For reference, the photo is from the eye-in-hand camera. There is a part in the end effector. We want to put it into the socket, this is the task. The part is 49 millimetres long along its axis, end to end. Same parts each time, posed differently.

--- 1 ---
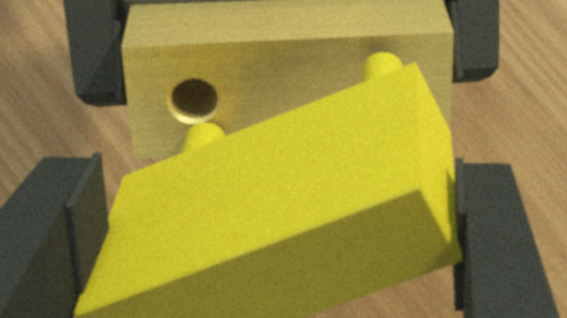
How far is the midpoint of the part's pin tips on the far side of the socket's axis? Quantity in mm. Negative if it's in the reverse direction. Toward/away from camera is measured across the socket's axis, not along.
0.3
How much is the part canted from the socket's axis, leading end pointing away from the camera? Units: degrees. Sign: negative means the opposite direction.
0
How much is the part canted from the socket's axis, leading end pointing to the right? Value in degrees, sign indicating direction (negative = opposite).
6
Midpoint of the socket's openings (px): (292, 95)
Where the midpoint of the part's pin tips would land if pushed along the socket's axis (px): (293, 97)

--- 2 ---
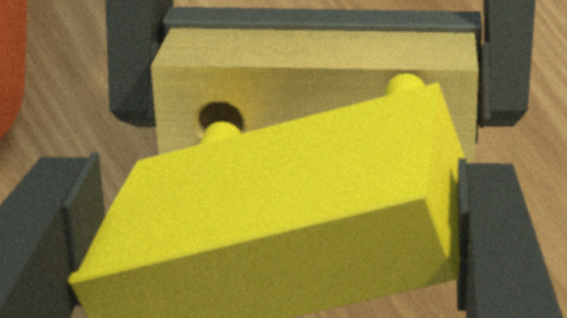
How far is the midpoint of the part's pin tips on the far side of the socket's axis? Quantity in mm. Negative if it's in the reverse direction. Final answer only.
-2.8
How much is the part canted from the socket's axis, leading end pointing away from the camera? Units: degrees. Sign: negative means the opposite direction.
-1
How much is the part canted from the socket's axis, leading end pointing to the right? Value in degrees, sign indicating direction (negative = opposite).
3
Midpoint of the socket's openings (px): (316, 125)
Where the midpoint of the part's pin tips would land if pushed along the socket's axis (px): (314, 111)

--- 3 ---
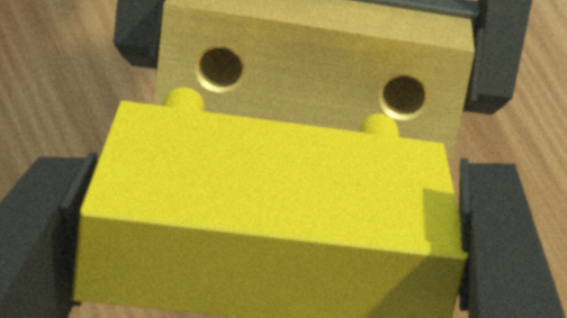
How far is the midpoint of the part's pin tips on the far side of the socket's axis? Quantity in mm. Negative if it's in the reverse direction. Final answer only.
2.3
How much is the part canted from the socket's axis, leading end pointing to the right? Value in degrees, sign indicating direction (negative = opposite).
-5
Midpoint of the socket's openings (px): (312, 83)
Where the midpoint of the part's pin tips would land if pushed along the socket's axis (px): (289, 89)

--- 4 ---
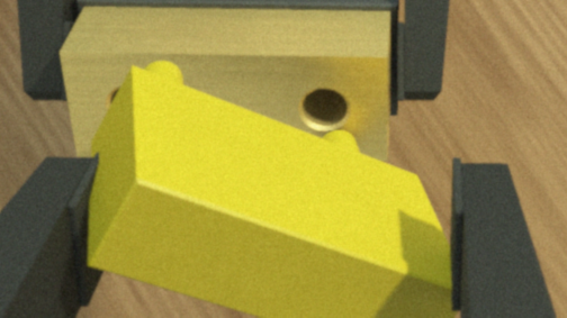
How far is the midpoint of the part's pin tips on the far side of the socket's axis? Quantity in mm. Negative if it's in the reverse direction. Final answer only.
-3.0
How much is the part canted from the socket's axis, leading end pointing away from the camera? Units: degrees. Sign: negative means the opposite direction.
9
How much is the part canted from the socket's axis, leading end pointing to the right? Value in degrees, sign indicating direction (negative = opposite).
-13
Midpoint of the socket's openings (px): (228, 108)
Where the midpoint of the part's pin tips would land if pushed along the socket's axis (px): (254, 100)

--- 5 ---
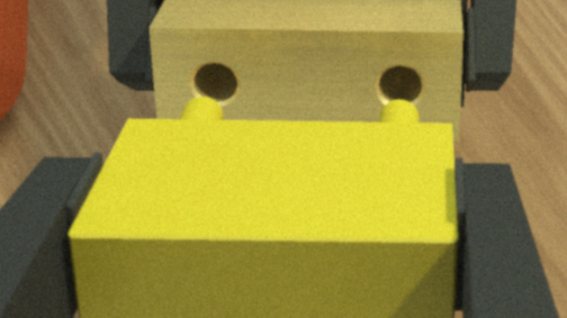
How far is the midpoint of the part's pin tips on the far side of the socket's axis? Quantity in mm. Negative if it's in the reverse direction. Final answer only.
0.0
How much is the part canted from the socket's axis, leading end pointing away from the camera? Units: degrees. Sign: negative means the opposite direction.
0
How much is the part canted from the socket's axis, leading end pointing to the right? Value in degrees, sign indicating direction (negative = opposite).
0
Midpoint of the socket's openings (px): (307, 85)
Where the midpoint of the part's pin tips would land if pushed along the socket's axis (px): (307, 85)

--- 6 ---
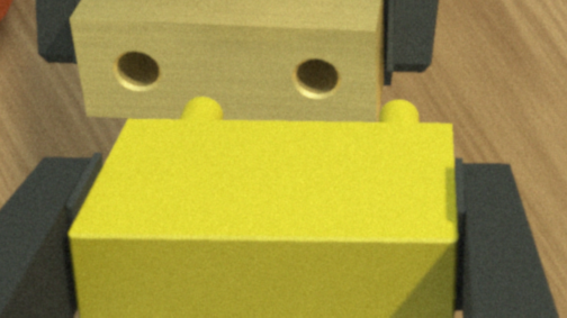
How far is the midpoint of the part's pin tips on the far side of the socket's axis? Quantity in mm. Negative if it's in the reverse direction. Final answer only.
-8.0
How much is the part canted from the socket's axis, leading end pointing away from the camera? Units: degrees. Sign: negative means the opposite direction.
9
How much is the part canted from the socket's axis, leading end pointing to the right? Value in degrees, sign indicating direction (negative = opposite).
0
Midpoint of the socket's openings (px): (226, 74)
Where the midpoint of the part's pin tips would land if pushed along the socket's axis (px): (313, 65)

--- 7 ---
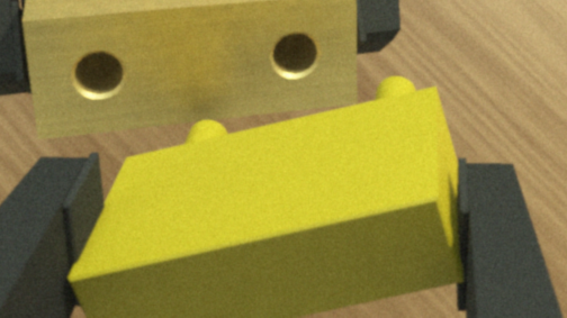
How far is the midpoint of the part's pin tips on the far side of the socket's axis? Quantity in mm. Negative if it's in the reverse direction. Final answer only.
10.4
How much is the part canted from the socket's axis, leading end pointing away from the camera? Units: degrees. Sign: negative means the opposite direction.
3
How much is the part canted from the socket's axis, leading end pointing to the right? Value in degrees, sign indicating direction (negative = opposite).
15
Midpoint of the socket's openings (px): (199, 64)
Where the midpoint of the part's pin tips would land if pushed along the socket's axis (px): (293, 90)

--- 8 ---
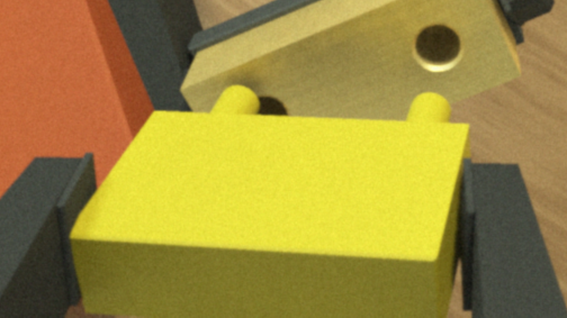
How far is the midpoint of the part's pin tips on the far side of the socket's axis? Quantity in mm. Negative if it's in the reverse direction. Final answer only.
2.0
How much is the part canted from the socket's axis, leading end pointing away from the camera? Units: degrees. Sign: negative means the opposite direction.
-6
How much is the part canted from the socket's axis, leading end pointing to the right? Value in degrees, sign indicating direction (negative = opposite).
8
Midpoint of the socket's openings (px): (350, 82)
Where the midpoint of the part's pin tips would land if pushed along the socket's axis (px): (337, 90)
